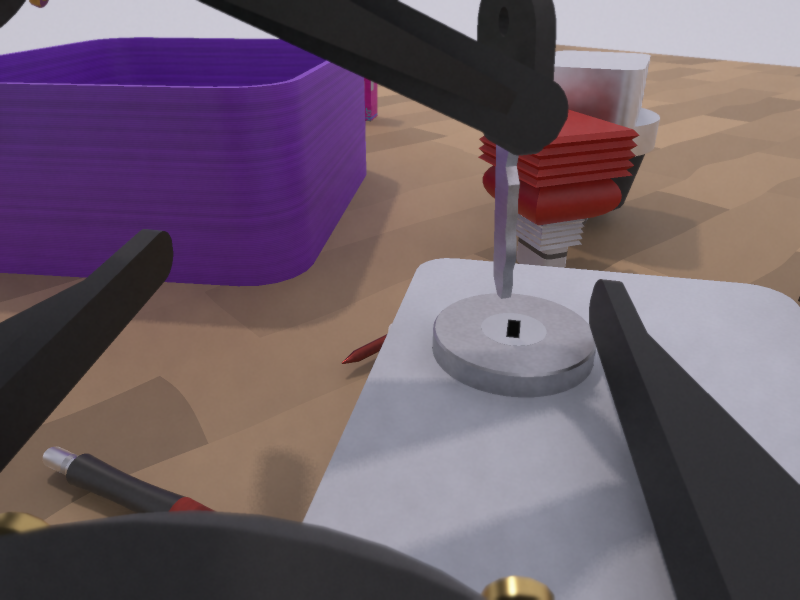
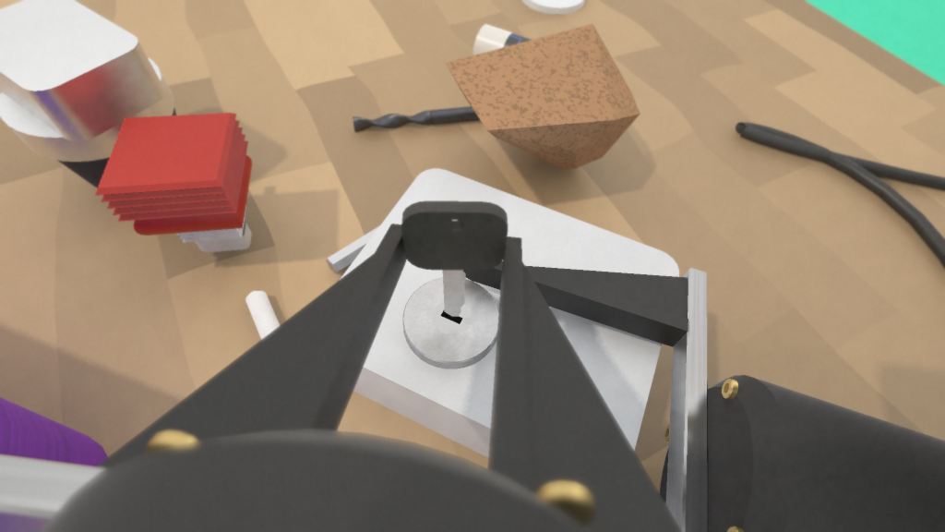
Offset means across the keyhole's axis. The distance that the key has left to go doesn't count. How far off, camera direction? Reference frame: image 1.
2.1 mm too close to the camera.
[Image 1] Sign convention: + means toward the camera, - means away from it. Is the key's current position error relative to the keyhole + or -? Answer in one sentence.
The error is +.
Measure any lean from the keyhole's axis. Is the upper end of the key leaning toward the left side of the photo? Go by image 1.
Yes
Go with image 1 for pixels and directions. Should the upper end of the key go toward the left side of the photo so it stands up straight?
No
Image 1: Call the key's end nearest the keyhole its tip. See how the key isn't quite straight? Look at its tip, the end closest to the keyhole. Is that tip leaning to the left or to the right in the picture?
Right
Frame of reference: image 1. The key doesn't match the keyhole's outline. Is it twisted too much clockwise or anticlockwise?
anticlockwise
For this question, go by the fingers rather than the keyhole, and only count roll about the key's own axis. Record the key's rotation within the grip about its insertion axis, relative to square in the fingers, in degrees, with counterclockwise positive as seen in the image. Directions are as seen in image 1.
+7°
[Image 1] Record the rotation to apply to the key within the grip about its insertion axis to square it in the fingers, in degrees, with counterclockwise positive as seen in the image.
-7°
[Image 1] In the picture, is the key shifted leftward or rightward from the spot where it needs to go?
It's shifted leftward.
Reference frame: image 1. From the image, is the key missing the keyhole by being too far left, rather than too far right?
Yes
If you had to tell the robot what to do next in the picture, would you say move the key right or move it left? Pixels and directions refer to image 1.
I'd say move it right.
